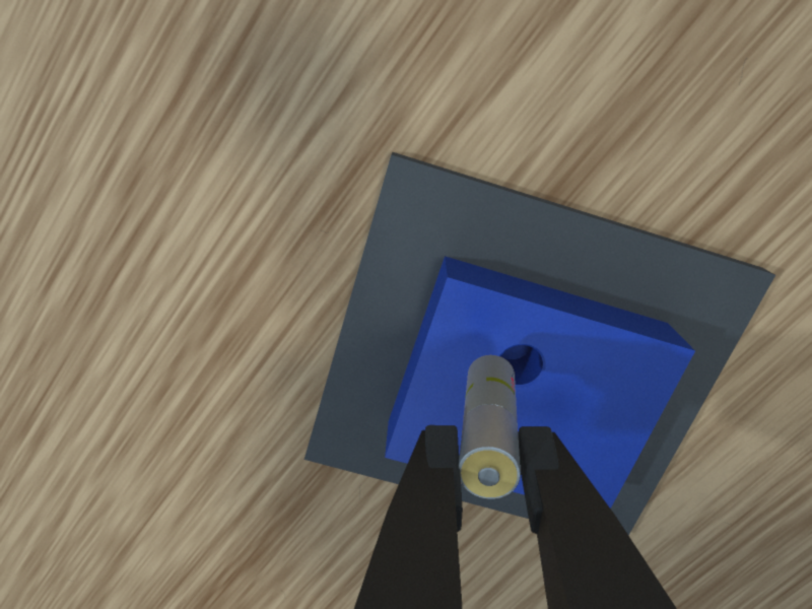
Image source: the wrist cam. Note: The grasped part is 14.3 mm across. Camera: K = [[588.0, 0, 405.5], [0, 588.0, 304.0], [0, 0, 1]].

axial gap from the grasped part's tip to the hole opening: 22 mm
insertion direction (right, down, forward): [0.03, -0.36, 0.93]
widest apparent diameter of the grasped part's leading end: 47 px
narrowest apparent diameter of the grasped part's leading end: 41 px

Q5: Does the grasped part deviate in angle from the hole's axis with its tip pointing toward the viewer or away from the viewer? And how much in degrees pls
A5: away, 3°

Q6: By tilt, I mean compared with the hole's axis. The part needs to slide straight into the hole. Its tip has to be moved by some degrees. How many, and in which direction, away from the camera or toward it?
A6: 3 degrees, toward the camera.
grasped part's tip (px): [491, 375]

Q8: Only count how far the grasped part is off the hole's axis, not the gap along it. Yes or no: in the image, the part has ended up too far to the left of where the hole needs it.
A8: Yes
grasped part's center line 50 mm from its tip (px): [488, 474]
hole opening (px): [520, 366]

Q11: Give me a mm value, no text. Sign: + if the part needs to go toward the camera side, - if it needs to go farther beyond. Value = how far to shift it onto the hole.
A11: -11

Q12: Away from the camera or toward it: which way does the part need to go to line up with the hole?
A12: away
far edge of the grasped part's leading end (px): [496, 395]
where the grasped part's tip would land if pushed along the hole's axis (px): [484, 345]

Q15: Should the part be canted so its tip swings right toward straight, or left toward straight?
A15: Left

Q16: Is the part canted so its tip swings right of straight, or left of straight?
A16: Right
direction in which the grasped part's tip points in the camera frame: [0.14, -0.34, 0.93]
